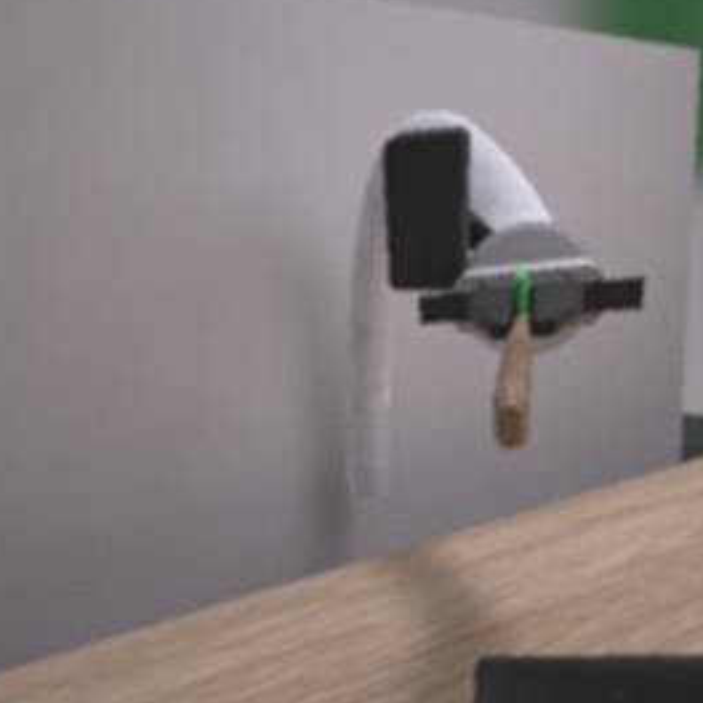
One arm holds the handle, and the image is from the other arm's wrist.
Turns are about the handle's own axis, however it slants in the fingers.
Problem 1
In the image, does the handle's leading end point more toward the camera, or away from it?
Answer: toward
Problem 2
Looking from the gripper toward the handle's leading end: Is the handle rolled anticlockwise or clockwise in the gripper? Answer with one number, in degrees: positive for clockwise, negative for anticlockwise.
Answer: 2
